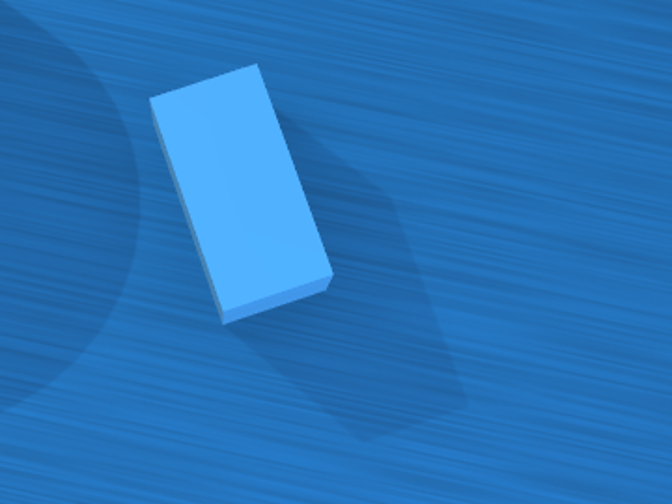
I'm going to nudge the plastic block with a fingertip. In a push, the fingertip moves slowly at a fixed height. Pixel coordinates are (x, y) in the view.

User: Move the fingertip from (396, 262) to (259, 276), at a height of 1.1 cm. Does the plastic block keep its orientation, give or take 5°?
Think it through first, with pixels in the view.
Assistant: In the view, it goes mostly left.
The center of mass is at (239, 196).
The push's line passes below the center of mass.
Pushing left, below the center of mass, turns it clockwise.
Answer: No.
